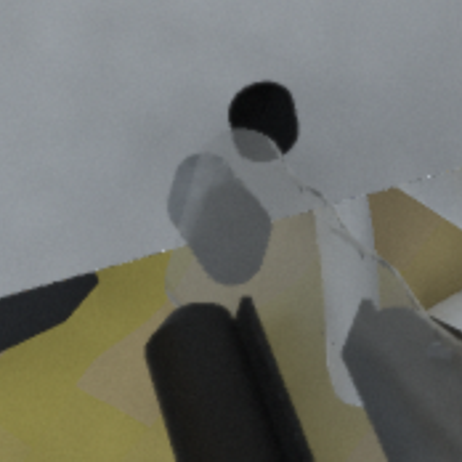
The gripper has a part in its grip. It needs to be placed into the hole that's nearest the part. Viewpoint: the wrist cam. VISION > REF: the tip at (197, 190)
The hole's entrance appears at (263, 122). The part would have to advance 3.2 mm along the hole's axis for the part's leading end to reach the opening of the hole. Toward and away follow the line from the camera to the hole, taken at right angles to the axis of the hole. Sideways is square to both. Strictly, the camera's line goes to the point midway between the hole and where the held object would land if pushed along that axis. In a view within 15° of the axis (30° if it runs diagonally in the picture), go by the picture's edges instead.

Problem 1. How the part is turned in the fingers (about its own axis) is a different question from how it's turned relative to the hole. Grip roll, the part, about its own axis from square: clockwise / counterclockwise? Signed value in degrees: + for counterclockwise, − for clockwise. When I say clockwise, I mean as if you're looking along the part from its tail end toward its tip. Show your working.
Across its tip, its midline runs from (186, 229) to (208, 152)
Square in the fingers, that would run from (193, 229) to (200, 151)
So it's rolled about 10° clockwise
Answer: -10
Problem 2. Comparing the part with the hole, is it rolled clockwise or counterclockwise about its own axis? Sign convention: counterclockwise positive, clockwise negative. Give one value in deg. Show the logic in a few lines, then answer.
Across its tip, its midline runs from (186, 229) to (208, 152)
Matched to the hole, that would run from (207, 228) to (186, 153)
So it's rolled about 30° clockwise
Answer: -30
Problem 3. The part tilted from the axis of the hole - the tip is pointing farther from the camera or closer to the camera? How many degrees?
farther, 9°
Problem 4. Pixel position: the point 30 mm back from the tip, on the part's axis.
(374, 423)
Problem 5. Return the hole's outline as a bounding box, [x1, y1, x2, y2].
[228, 81, 298, 161]
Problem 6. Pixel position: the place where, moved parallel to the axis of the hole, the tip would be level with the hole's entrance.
(183, 167)
